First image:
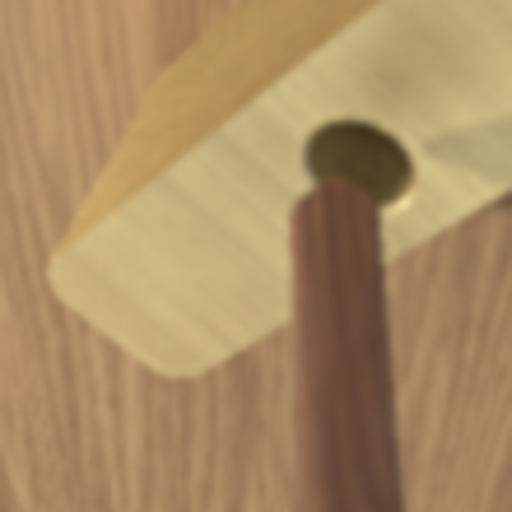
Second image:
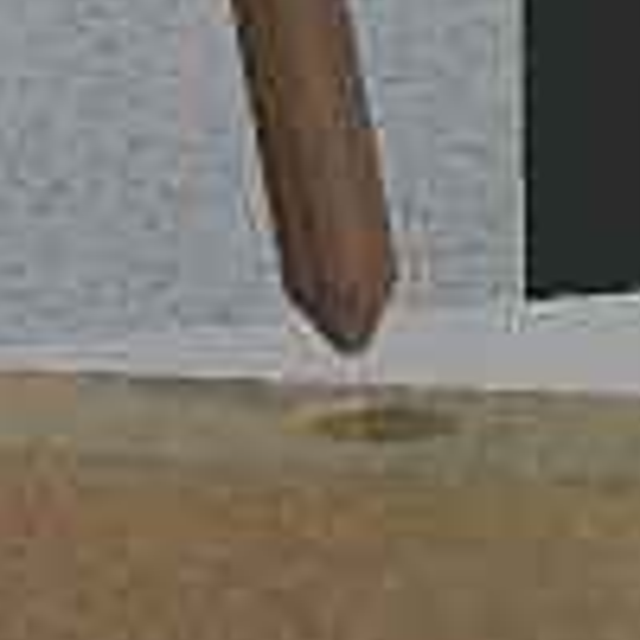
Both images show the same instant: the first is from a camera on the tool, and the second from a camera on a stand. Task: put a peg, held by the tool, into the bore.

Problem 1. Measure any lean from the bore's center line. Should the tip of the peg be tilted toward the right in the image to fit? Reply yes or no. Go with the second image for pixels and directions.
no

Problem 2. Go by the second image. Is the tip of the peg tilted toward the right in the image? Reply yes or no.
yes

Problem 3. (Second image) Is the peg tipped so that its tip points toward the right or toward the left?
Its tip points toward the right.

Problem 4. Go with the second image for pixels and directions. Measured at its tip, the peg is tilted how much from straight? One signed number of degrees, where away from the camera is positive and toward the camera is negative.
-15°

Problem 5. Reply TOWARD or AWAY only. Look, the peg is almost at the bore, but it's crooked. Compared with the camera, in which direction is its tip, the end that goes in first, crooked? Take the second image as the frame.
TOWARD

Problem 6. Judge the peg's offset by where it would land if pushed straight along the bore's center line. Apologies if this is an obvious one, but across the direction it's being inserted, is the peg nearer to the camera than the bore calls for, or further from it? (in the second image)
nearer

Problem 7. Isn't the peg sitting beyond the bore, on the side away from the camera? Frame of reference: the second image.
No

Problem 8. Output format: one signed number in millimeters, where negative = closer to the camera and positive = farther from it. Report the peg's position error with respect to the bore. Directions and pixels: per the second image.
-2.8

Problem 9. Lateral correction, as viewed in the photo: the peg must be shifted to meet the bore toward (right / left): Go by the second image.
Right

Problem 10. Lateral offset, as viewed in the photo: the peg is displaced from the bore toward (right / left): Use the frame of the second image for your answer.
Left
